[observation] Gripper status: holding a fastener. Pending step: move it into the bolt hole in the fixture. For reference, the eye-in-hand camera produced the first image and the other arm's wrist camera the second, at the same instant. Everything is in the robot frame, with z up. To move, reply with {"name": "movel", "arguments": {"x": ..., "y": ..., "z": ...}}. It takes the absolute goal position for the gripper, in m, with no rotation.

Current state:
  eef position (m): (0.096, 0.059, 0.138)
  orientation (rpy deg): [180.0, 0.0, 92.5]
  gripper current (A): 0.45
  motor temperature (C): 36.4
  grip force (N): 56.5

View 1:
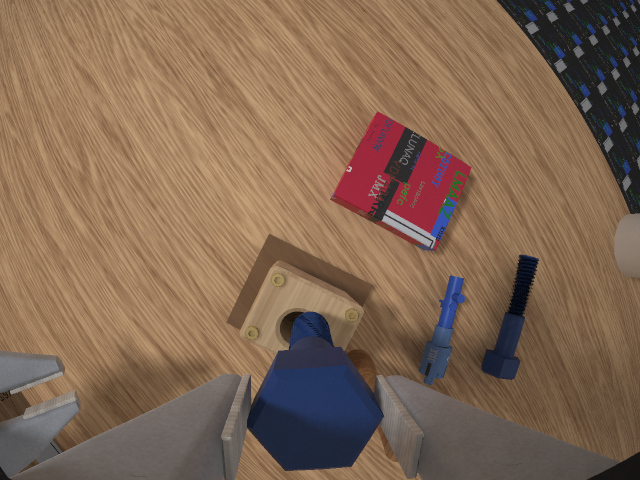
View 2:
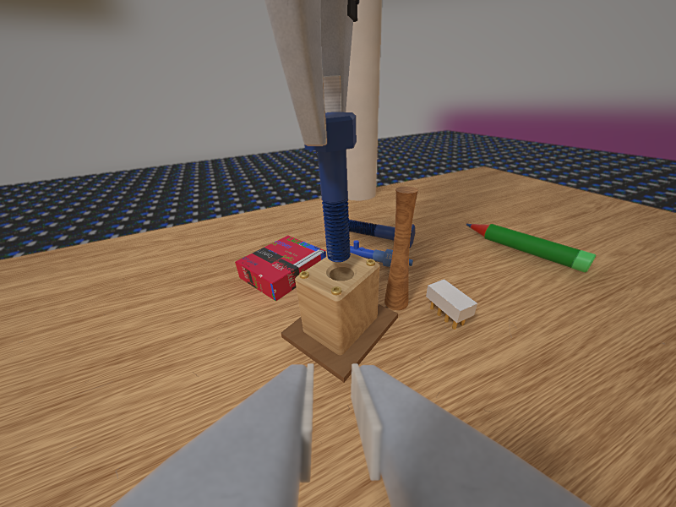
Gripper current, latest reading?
0.45 A
